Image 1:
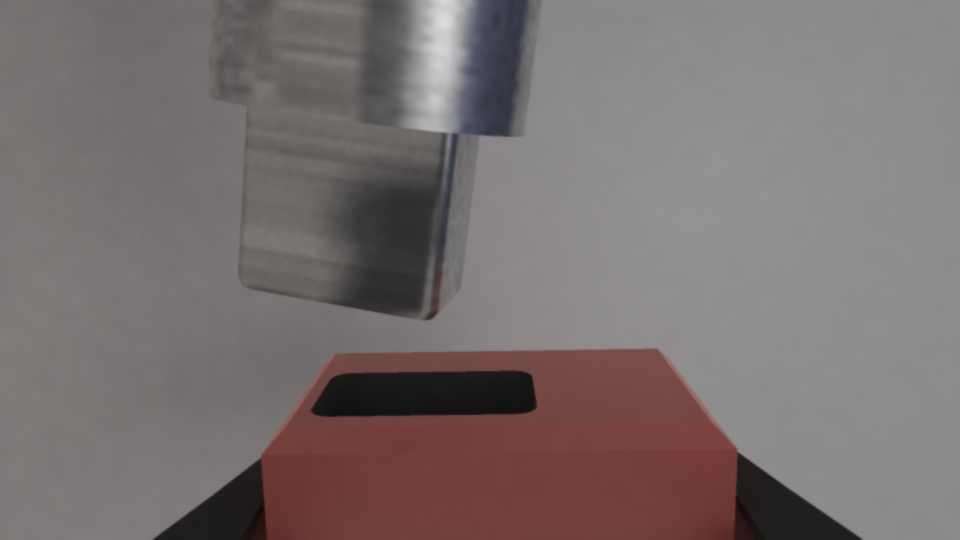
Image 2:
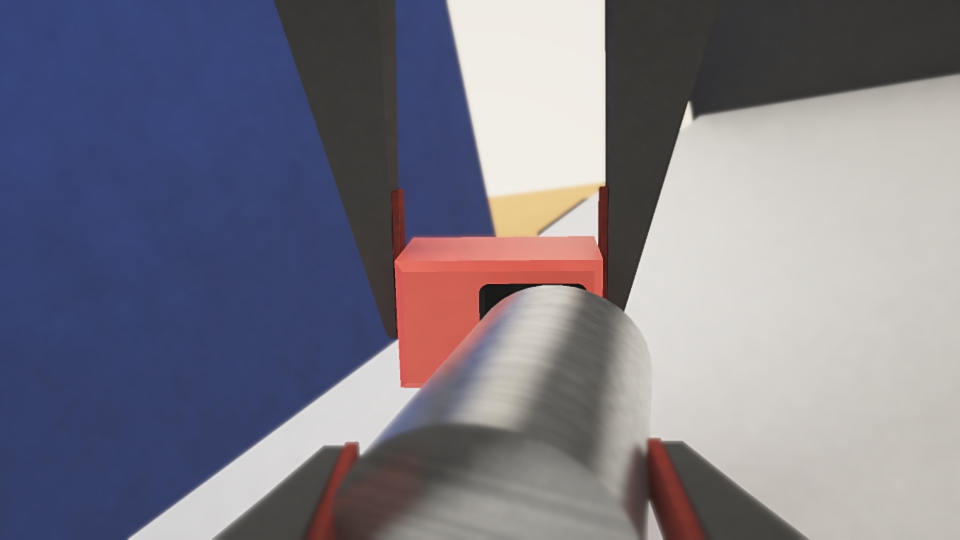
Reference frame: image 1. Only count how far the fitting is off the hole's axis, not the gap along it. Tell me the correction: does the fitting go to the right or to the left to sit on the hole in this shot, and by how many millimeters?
To the right, 8.0 millimeters
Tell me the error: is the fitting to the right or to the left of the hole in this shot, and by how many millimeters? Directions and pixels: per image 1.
To the left, 8.0 millimeters
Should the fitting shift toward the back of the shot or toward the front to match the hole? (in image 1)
Toward the front
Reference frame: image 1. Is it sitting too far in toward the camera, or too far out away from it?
Too far out away from it
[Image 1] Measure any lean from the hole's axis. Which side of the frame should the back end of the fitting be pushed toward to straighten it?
Left
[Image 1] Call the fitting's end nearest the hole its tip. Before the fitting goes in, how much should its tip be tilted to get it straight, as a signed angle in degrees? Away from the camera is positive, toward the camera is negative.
-4°
